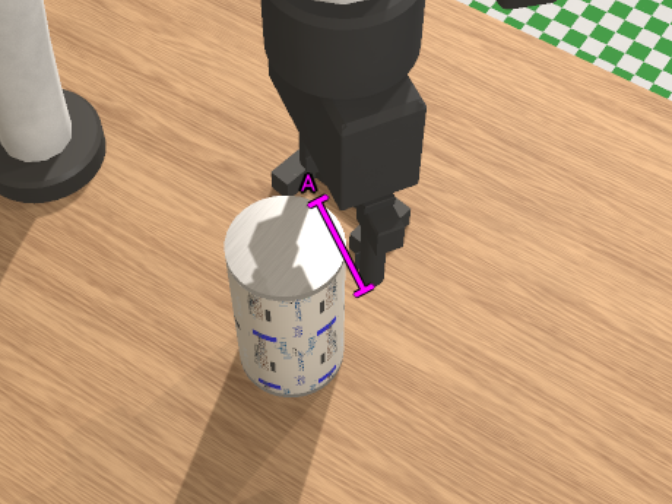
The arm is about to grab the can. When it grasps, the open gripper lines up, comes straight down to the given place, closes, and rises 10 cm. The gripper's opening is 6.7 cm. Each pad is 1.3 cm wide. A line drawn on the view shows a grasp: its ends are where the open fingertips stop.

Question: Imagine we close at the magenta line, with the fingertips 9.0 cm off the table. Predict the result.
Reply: It slips out as the fingers close.
